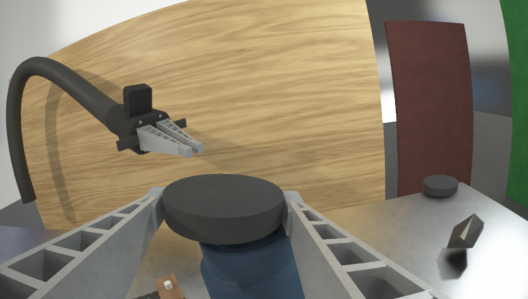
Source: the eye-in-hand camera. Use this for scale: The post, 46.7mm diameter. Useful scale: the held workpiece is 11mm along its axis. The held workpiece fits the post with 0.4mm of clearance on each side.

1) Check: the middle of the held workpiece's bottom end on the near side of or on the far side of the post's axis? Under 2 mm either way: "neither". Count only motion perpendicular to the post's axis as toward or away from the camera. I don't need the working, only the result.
near side
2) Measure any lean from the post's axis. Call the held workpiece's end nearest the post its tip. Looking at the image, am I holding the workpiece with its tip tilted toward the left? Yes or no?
Yes
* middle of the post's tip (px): (244,225)
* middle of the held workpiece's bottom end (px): (223,213)
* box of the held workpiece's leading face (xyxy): [164, 193, 281, 244]
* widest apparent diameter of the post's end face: 93 px
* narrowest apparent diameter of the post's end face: 45 px
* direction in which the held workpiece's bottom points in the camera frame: [-0.05, 0.98, 0.19]
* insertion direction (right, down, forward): [0.15, 0.96, 0.22]
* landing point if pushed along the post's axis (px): (228,233)
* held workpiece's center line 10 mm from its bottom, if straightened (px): (218,193)
